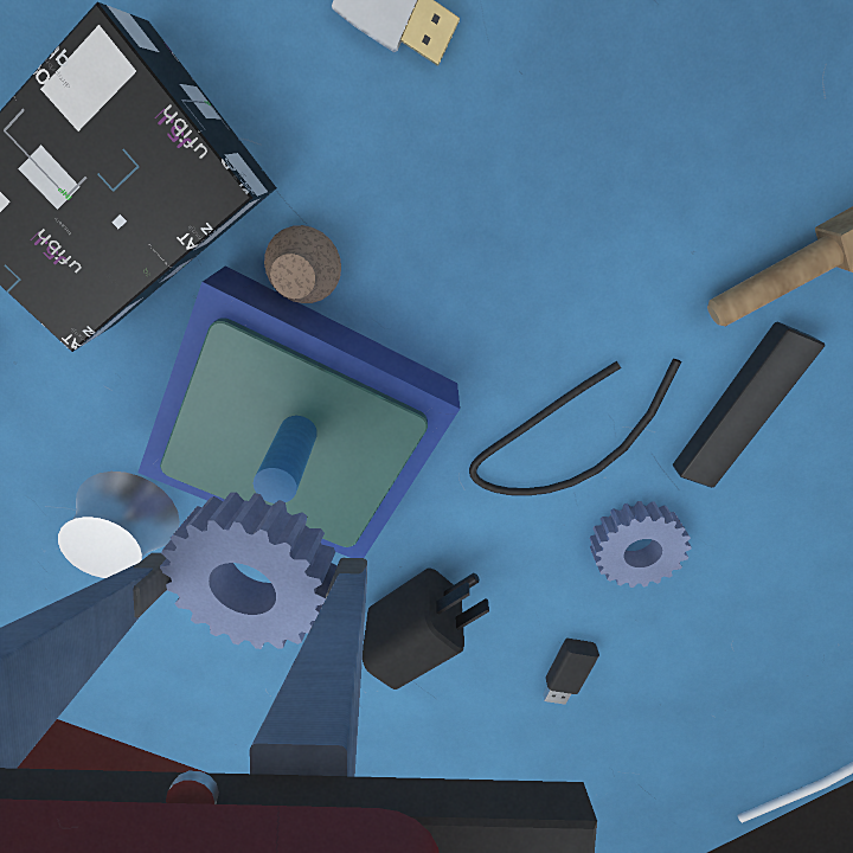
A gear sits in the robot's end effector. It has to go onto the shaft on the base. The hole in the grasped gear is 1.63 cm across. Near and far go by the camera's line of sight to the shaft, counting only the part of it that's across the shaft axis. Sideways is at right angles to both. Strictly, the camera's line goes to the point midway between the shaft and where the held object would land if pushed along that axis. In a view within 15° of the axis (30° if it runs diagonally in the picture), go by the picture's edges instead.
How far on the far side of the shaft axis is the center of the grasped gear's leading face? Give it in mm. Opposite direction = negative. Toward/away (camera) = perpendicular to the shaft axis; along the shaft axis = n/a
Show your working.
Leading end at (261, 558), shaft at (275, 486)
Gap along the axis ≈ 27.7 mm
Pushed straight on, it lands at (287, 492)
Its miss has a component of 1.5 px further from the camera
Scale that way ≈ 2.73 px/mm
Offset = 1.5 / 2.73 = 0.5 mm
=> 0.5
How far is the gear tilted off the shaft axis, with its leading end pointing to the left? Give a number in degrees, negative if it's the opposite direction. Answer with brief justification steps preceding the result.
Leading end at (261, 558)
10 mm back along its center line: (243, 587)
If it were straight, that would be at (249, 588)
The difference has a component of 5.6 px to the left
At about 4.4 px/mm, that's 5.6 / 4.4 = 1.3 mm
Its tail end leans asin(1.3 / 10) = 7° that way, so its leading end points to the right
=> -7
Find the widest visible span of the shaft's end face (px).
45 px
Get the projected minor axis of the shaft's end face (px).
35 px
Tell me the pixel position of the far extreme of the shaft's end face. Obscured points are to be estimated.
(268, 502)
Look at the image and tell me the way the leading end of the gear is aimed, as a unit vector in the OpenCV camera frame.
[0.14, -0.47, 0.87]
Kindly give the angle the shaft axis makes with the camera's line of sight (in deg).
39 degrees
